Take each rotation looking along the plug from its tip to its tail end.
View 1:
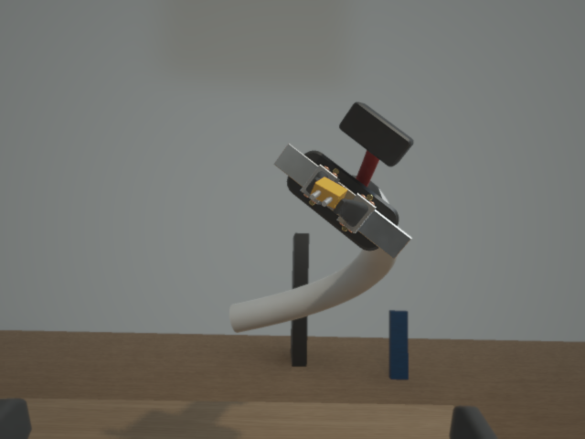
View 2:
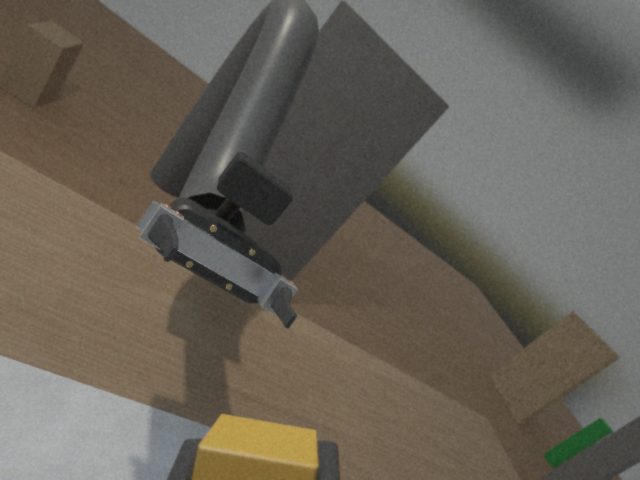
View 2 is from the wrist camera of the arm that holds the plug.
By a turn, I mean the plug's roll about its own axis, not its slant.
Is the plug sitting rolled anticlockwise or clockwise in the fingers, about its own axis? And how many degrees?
9 degrees anticlockwise
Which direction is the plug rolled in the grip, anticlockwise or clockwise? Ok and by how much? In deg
9 degrees anticlockwise
